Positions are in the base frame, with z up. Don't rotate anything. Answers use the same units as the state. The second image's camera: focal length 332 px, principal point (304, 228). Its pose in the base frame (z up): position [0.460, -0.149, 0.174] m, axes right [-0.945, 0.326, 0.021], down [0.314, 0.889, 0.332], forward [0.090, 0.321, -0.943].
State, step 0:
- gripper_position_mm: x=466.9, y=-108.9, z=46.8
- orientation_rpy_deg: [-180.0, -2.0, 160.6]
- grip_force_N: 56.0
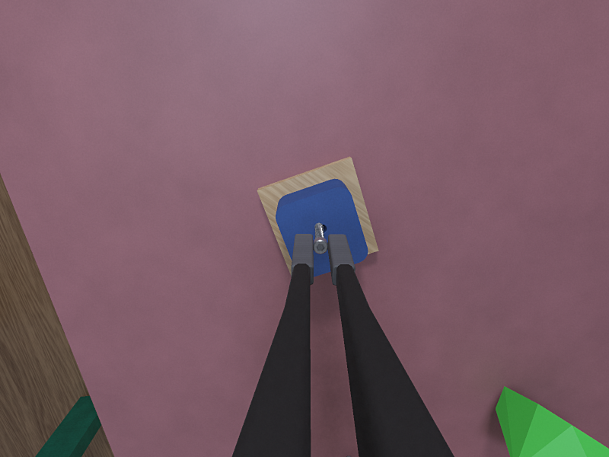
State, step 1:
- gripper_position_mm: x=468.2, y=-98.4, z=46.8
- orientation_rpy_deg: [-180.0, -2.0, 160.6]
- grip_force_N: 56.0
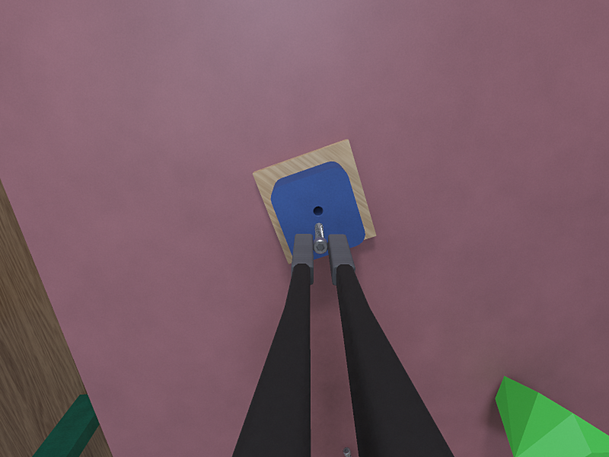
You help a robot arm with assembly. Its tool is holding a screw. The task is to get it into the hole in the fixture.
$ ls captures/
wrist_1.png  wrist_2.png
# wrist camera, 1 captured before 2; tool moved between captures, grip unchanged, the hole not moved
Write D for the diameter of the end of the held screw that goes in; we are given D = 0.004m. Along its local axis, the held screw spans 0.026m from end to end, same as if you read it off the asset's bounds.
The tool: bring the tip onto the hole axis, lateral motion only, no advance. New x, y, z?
x=466.9, y=-98.8, z=46.8
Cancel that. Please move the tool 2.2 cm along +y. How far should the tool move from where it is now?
x=0.0, y=22.0, z=0.0
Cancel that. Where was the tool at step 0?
x=466.9, y=-108.9, z=46.8
